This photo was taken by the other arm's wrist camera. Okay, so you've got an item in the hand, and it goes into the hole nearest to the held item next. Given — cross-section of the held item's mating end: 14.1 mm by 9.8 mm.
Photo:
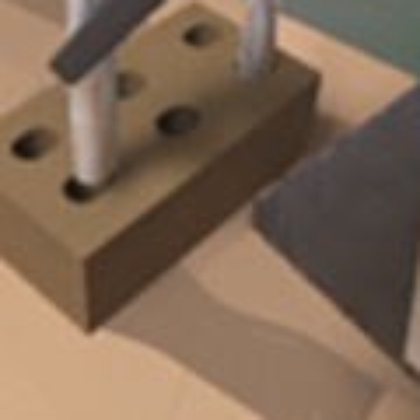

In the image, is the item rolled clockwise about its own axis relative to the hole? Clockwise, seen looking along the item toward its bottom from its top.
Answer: no
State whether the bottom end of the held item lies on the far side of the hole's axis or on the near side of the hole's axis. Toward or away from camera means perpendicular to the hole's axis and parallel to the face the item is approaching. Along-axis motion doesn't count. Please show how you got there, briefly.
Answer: Bottom at (96, 175), hole at (87, 184)
Gap along the axis ≈ 6.3 mm
Pushed straight in, it lands at (96, 190)
Its miss has a component of 6.0 px to the near side
Scale that way ≈ 2.5 px/mm
Offset = 6.0 / 2.5 = 2.4 mm
Answer: near side
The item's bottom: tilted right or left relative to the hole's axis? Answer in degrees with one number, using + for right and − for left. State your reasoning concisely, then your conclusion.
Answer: Bottom at (96, 175)
30 mm back along its center line: (93, 98)
If it were straight, that would be at (93, 98)
The difference has a component of 0.0 px right
At about 3.79 px/mm, that's 0.0 / 3.79 = 0.0 mm
Its top leans asin(0.0 / 30) = 0° that way
Answer: 0
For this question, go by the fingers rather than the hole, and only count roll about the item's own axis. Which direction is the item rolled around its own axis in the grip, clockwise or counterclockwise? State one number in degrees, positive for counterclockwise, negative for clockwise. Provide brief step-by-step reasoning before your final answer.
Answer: Across its bottom, its midline runs from (88, 171) to (104, 180)
Square in the fingers, that would run from (87, 172) to (105, 178)
So it's rolled about 10° clockwise
Answer: -10
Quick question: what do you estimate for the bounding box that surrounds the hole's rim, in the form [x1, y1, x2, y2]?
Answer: [61, 165, 113, 204]
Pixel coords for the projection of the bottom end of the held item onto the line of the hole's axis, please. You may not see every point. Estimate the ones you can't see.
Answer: (86, 170)
